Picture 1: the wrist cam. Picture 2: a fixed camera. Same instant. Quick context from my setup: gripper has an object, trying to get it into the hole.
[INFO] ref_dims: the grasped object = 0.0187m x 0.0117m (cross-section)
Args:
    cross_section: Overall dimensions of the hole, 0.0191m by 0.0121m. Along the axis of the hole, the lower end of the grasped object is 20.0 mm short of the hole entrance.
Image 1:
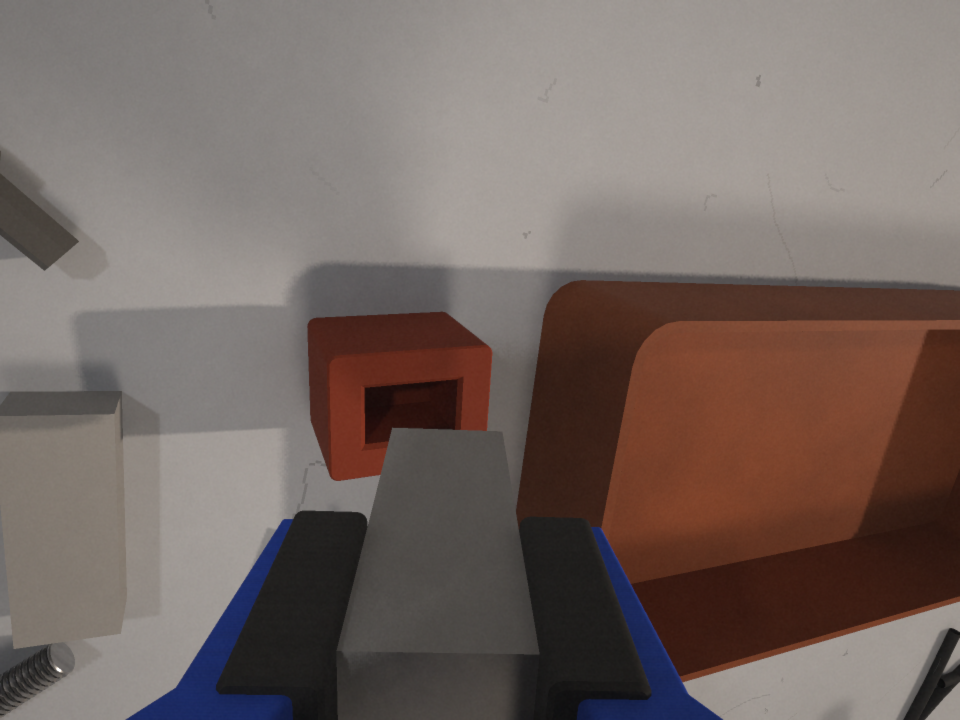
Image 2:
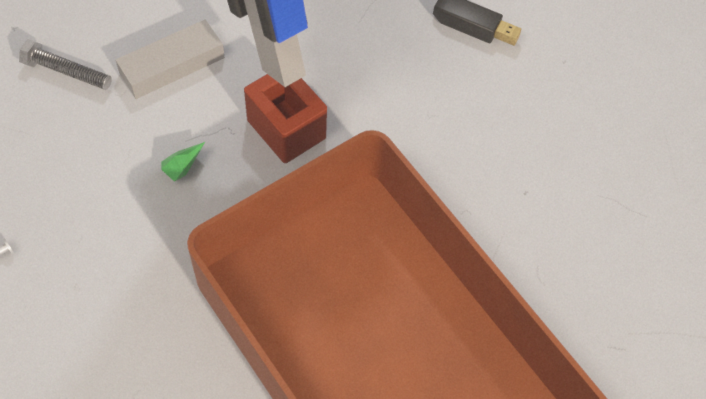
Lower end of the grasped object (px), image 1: [446, 460]
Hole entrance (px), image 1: [413, 413]
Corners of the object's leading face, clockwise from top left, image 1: [392, 427], [502, 431], [498, 492], [391, 489]
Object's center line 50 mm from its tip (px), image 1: [437, 697]
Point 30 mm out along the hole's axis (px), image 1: [467, 489]
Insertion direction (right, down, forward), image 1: [-0.38, -0.33, 0.87]
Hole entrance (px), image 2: [285, 97]
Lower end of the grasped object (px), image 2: [284, 72]
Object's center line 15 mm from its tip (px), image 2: [277, 45]
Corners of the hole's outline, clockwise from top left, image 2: [263, 90], [283, 78], [307, 104], [286, 117]
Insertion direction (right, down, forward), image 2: [-0.04, 0.48, 0.87]
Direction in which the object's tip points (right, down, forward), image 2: [0.15, 0.72, 0.68]
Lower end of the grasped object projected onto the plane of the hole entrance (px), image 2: [285, 97]
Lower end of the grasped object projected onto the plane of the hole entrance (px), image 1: [413, 414]
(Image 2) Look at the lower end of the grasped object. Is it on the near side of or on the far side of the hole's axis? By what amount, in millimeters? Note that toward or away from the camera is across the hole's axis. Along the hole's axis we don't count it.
Near side, 0.1 mm
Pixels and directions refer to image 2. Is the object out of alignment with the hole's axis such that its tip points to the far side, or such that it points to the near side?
Near side
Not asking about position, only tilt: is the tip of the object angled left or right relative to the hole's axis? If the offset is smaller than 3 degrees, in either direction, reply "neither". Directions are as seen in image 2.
Right
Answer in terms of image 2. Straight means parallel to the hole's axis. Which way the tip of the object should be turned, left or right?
It should be turned to the left.
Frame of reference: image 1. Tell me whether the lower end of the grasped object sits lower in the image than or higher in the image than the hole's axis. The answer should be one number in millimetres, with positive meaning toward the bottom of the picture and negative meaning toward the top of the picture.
0.2
